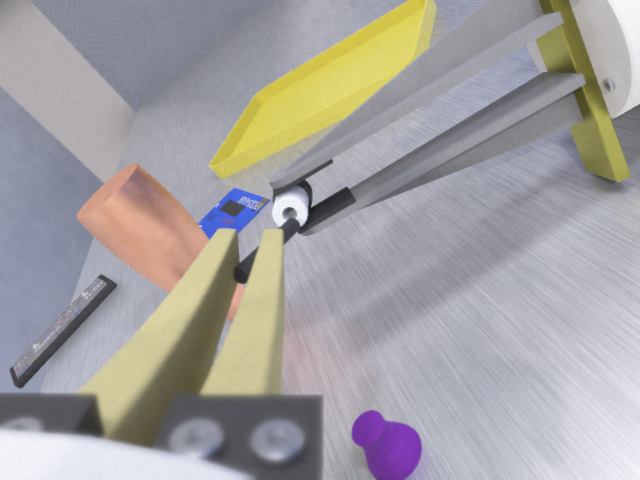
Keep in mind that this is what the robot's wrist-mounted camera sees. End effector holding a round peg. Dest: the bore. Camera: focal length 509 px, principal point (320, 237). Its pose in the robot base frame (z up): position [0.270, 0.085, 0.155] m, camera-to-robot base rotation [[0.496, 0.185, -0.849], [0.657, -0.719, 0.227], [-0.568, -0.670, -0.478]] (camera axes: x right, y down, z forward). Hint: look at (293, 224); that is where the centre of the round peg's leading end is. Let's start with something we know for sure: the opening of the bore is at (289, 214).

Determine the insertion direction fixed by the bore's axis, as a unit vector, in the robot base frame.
[-0.85, 0.49, -0.19]
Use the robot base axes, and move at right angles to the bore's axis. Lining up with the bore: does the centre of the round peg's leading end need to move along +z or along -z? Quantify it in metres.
+z, 0.0012 m
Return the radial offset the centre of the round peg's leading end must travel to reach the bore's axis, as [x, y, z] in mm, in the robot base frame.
[-1.0, -1.3, 1.2]
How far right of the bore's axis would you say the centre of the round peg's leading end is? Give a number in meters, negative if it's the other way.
0.0020
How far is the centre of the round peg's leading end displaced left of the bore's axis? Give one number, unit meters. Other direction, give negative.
-0.0020
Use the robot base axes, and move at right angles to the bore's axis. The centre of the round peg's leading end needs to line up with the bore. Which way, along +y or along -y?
-y
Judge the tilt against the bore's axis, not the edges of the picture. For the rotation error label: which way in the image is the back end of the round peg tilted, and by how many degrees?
Left, 17°
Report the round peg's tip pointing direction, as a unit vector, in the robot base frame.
[-0.66, 0.66, -0.35]
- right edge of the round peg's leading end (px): (299, 226)
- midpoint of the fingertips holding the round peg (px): (252, 252)
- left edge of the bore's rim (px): (282, 212)
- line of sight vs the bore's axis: 20°
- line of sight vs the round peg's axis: 29°
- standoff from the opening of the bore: 0.0108 m
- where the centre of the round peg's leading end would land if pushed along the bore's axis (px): (295, 214)
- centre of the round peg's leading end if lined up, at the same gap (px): (287, 224)
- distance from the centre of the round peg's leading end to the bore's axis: 0.0020 m
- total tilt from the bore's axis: 17°
